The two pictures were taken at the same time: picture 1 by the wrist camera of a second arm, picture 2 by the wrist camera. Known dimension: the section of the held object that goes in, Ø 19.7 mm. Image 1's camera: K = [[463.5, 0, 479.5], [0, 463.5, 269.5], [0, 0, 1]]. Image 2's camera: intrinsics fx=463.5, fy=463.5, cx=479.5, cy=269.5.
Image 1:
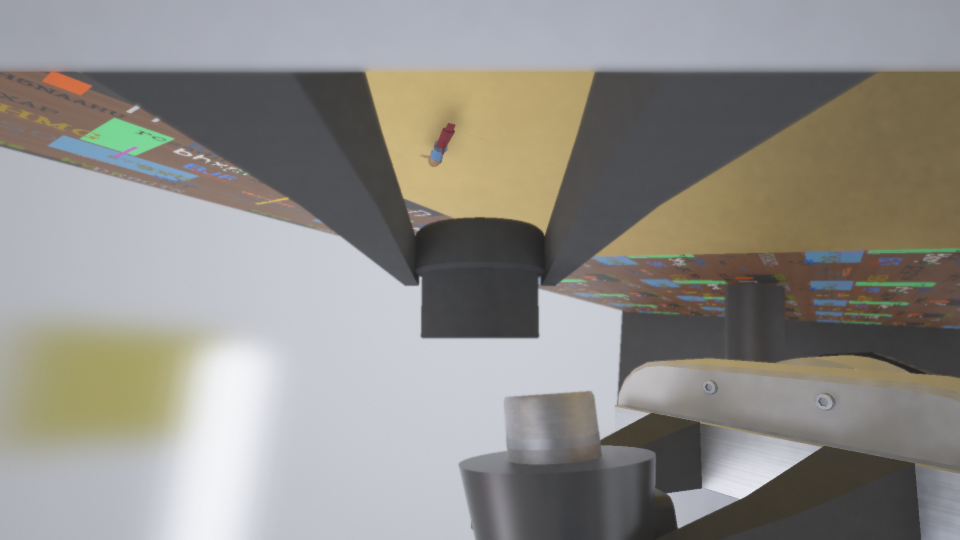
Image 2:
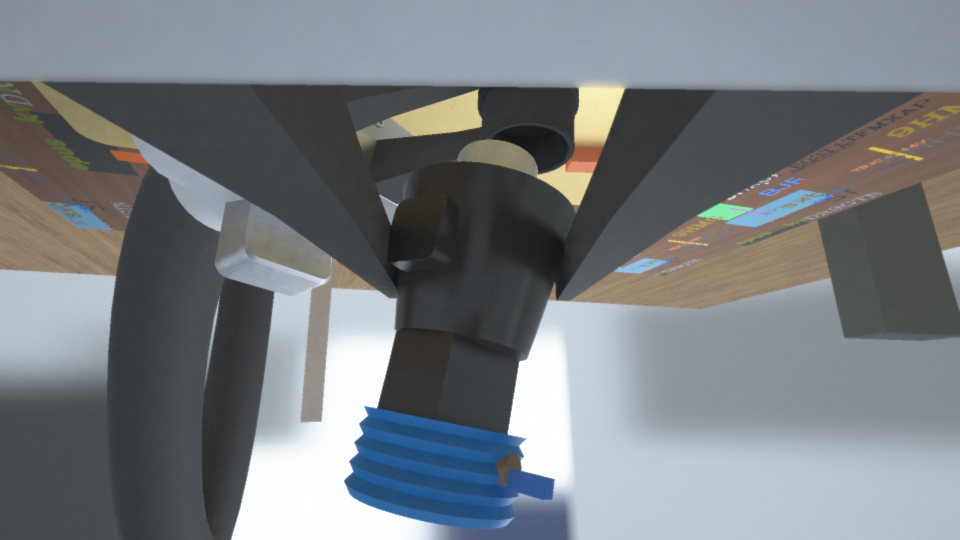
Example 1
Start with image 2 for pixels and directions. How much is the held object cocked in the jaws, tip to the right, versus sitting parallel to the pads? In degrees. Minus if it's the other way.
+10
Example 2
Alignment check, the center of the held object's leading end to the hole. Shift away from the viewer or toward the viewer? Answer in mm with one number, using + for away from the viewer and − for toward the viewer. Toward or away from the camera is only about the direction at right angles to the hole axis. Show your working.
Image 2: tip at [498, 162], hole at [526, 151]
Image 1: tip at [547, 393], hole at [479, 338]
Let g be the gap along the axis, d the offset away from image 2's camera, and s the offset to the right in image 2
s ≈ -7.3 mm
In image 2 it looks 2.6 mm out along the axis: 0.83 g + 0.56 d + 0.02 s = 2.6
In image 1 it looks 14.8 mm across the axis (right is positive): -0.85 d - 0.53 s = 14.8
Solving: g = 12.0 mm, d = -12.9 mm
Final answer: +12.9
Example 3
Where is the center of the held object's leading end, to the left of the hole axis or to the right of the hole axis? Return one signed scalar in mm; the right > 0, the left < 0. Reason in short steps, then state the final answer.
Tip at [498, 162], hole at [526, 151]
Gap along the axis ≈ 11.9 mm
Pushed straight in, it lands at [499, 121]
Its miss has a component of 27.8 px to the left
Scale that way ≈ 3.79 px/mm
Offset = 27.8 / 3.79 = 7.3 mm
Final answer: -7.3
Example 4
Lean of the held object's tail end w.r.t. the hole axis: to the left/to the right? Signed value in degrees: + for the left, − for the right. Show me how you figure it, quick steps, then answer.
Tip at [498, 162]
50 mm back along its center line: [456, 367]
If it were straight, that would be at [489, 371]
The difference has a component of 33.4 px to the left
At about 4.78 px/mm, that's 33.4 / 4.78 = 7.0 mm
Its tail end leans asin(7.0 / 50) = 8° that way, so its tip points to the right
Final answer: +8
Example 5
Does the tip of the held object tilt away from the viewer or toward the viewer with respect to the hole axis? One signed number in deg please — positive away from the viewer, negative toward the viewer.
0
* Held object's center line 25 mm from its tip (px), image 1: [560, 520]
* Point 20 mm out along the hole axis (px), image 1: [479, 432]
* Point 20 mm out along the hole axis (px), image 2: [525, 216]
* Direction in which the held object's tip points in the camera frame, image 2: [0.19, -0.93, 0.31]
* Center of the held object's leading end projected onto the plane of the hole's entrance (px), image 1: [546, 338]
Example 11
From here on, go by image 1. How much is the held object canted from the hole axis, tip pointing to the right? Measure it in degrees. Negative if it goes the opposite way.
-4
